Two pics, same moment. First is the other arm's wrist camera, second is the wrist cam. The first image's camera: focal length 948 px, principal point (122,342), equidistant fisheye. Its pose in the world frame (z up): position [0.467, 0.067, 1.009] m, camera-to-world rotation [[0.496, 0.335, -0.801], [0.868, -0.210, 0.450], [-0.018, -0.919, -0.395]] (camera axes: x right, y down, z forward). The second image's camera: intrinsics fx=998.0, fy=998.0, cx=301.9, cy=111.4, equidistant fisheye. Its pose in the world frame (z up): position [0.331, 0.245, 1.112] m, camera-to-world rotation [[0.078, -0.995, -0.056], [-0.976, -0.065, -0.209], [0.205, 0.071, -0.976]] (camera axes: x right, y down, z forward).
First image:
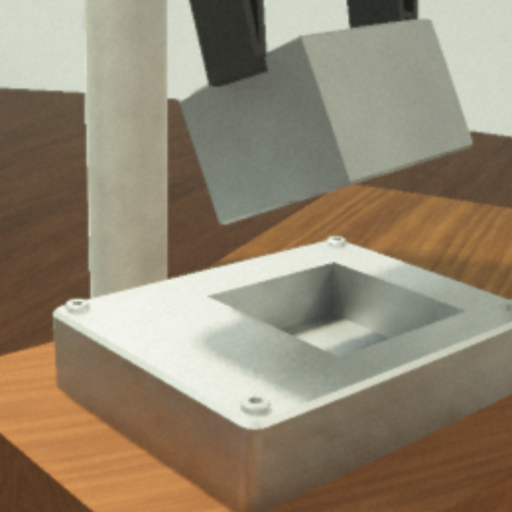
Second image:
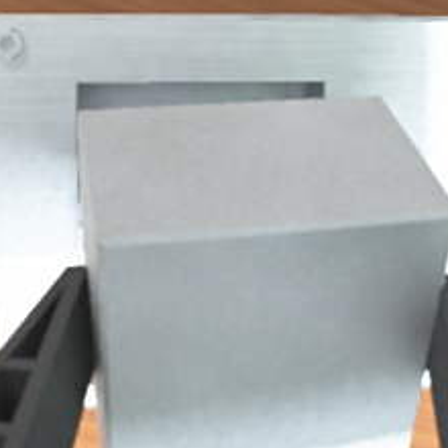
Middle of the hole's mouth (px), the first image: (336,303)
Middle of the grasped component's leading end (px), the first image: (347,185)
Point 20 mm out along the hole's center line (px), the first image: (341,228)
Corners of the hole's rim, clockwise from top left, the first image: (205,296), (334,261), (466,311), (339,357)
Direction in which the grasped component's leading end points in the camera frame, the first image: [0.31, 0.95, 0.09]
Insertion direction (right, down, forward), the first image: [0.02, 0.92, 0.40]
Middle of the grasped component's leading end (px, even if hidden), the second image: (225,228)
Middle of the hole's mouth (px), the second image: (202,206)
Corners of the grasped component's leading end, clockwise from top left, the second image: (82,112), (373,98), (342,320), (91,344)
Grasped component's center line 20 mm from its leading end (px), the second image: (252,305)
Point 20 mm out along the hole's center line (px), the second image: (214,225)
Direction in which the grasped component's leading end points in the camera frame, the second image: [-0.26, -0.47, 0.84]
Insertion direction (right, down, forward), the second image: [-0.20, -0.07, 0.98]
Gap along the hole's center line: 31.2 mm
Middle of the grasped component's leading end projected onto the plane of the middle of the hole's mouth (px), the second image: (204,198)
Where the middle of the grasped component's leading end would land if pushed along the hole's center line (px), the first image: (340,305)
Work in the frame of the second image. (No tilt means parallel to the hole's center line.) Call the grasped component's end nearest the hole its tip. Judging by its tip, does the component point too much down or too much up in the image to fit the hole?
up
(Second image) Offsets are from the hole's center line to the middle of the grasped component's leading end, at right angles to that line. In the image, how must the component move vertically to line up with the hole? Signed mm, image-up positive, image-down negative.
-1.5 mm
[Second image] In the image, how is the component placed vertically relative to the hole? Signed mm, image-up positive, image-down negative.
+1.5 mm
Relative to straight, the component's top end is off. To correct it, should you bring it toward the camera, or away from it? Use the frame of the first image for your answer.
toward
